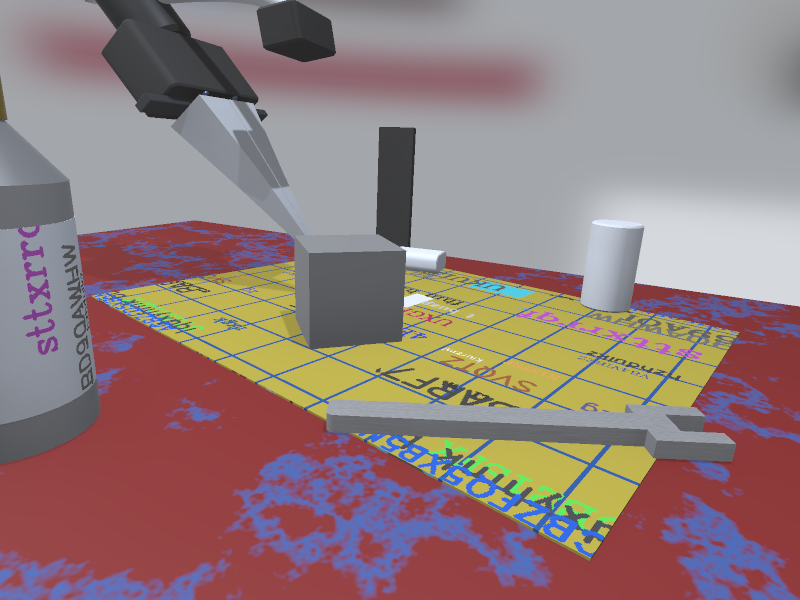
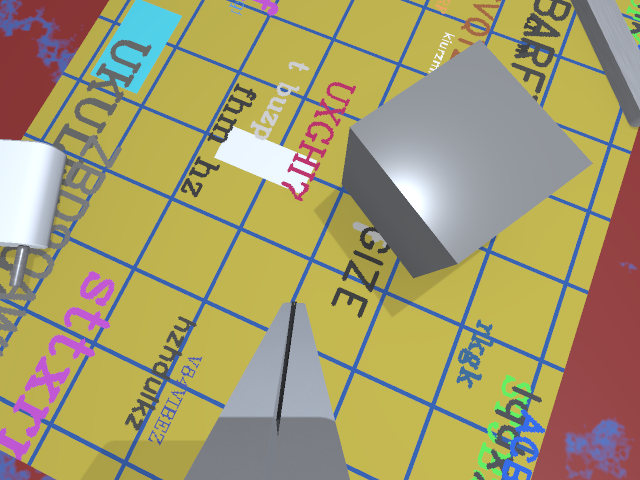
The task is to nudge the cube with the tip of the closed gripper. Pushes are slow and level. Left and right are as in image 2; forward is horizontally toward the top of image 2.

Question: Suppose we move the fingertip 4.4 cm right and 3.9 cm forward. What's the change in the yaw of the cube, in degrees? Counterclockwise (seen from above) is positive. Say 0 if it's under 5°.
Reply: 0

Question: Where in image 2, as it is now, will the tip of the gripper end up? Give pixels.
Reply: [417, 198]
